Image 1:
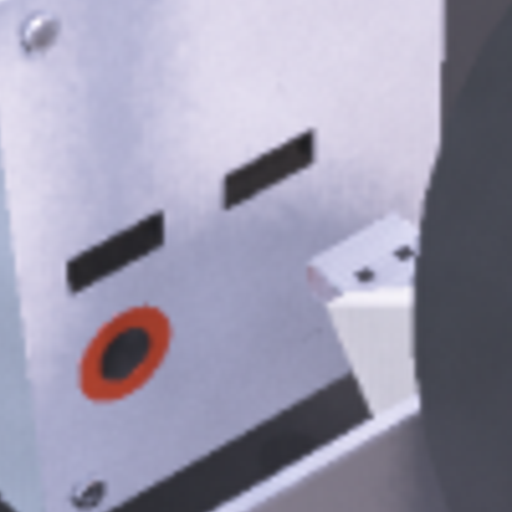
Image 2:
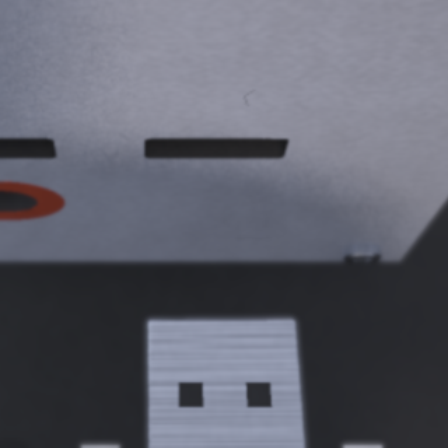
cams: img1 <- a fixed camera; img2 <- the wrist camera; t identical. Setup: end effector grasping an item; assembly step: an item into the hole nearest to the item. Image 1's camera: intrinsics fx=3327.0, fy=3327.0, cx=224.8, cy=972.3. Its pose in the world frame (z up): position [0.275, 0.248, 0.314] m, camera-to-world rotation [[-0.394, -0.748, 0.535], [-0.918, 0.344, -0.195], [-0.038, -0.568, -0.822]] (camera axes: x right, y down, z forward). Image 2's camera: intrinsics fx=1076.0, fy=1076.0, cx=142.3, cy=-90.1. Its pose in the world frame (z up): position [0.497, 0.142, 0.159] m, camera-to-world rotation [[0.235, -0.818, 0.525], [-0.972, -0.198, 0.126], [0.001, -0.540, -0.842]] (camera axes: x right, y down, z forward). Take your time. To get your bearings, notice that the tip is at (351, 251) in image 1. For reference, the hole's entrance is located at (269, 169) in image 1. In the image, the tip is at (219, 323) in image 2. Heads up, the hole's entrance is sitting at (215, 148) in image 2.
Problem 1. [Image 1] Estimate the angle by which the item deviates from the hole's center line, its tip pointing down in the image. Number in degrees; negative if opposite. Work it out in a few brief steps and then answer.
Tip at (351, 251)
10 mm back along its center line: (410, 302)
If it were straight, that would be at (409, 302)
The difference has a component of 0.4 px up in the image
At about 9.67 px/mm, that's 0.4 / 9.67 = 0.0 mm
Its rear end leans asin(0.0 / 10) = 0° that way
Answer: 0
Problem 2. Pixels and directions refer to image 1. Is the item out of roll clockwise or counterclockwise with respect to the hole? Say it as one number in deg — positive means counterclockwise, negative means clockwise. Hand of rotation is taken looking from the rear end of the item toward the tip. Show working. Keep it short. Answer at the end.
Across its tip, its midline runs from (306, 276) to (395, 226)
Matched to the hole, that would run from (306, 276) to (395, 226)
So it's rolled about 0°
Answer: 0
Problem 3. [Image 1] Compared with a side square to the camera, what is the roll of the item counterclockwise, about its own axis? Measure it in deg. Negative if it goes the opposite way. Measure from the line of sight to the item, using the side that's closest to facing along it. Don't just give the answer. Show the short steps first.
Across its tip, its midline runs from (306, 276) to (395, 226)
Square to the camera, that would run from (314, 295) to (388, 207)
So it's rolled about 33° clockwise
Answer: -33
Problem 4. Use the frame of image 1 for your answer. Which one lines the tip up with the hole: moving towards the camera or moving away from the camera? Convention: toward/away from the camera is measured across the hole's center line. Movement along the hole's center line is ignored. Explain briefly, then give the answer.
Image 1: tip at (351, 251), hole at (269, 169)
Image 2: tip at (219, 323), hole at (215, 148)
Let g be the gap along the axis, d the offset away from image 1's camera, and s the offset downward in image 1
s ≈ 0.7 mm
In image 1 it looks 12.2 mm out along the axis: 0.8 g + 0.6 d = 12.2
In image 2 it looks -0.2 mm across the axis (right is positive): 0.49 d - 0.87 s = -0.2
Solving: g = 14.6 mm, d = 0.8 mm
Answer: towards
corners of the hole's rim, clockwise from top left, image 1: (221, 176), (315, 126), (315, 162), (223, 213)
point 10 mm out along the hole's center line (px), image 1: (325, 219)
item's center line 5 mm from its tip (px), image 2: (222, 389)
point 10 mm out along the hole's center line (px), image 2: (219, 263)
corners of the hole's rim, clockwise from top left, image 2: (144, 138), (290, 138), (283, 158), (144, 158)
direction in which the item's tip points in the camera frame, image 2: [-0.01, -0.84, 0.54]
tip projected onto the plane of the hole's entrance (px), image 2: (213, 153)
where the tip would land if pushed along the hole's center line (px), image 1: (268, 178)
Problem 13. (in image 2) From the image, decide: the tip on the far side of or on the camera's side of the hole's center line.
far side
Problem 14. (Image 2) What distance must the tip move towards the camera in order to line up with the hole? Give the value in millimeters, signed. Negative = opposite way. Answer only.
1.2
